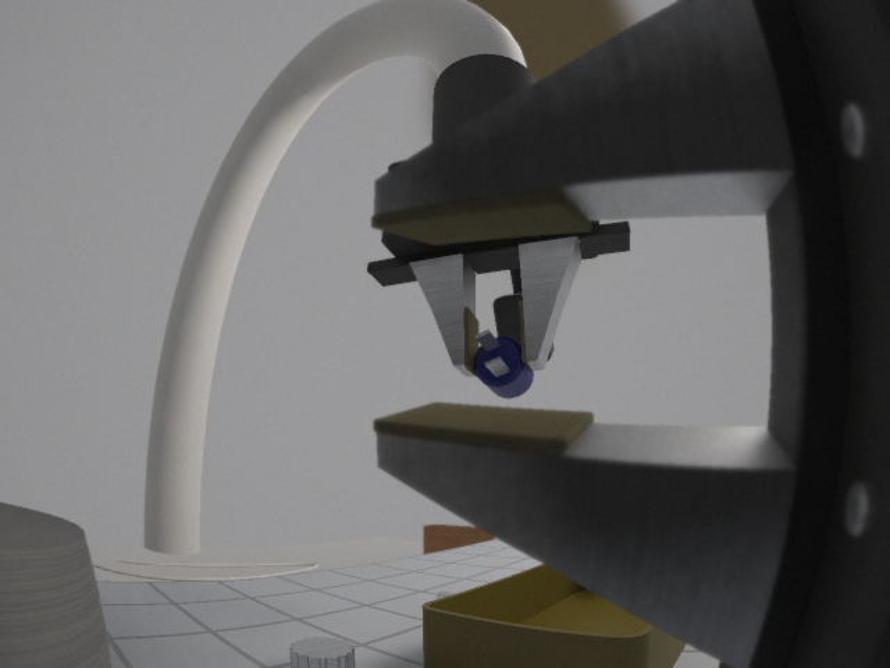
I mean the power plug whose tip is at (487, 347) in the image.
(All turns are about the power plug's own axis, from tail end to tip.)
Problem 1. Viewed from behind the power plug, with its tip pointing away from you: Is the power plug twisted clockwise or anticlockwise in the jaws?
clockwise
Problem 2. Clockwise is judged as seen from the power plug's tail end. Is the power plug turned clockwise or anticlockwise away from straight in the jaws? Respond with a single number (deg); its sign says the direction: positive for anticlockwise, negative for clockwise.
-18.2
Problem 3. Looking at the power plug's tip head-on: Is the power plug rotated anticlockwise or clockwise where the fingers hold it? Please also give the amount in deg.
18.2 degrees anticlockwise
